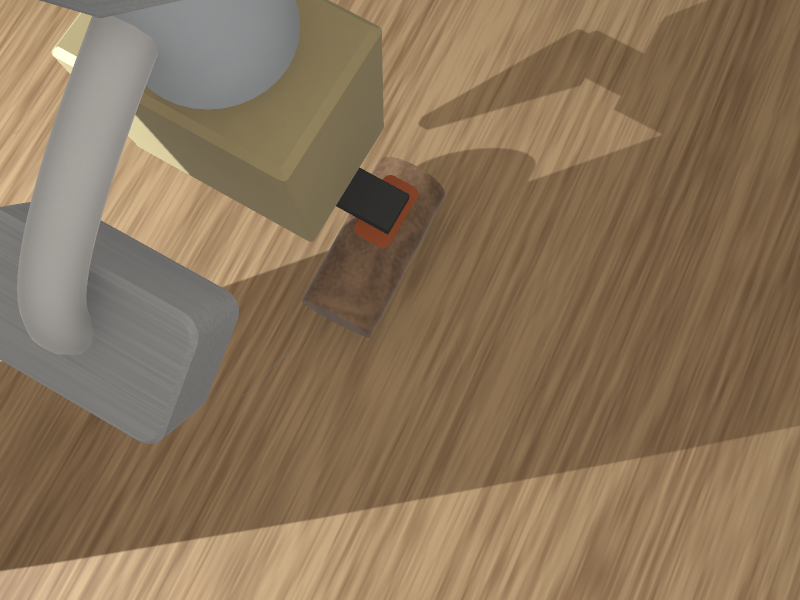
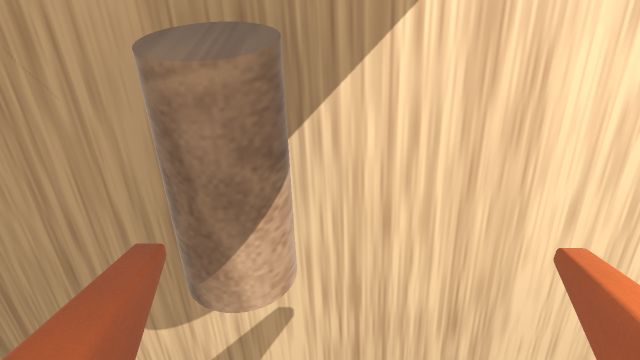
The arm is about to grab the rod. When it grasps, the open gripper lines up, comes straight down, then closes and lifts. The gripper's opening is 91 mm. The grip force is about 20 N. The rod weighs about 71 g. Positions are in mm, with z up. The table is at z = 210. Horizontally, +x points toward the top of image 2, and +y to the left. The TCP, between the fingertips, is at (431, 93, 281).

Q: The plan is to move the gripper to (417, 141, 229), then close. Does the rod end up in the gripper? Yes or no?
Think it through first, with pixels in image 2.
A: Open fingertips: (72, 182) and (338, 185)
Their height above the table: 19 mm
Way in: clear.
The fingers overlap it by 23 mm from their tips.
Width at the pads: 41 mm
Once gripped, the pads press on it head-on.
Weight: about 71 g
Center of mass: (227, 172), 6 mm horizontally from the middle of where it's gripped
The pads can hold that.
Answer: Yes

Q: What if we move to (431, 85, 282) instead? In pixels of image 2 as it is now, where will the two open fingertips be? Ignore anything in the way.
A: (199, 252) and (590, 256)

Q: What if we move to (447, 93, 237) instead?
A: (198, 113) and (506, 117)

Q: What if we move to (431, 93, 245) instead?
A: (196, 172) and (501, 175)

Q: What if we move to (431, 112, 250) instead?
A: (129, 180) and (444, 183)

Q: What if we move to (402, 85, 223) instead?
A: (244, 211) and (490, 214)

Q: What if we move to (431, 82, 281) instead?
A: (212, 250) and (601, 254)
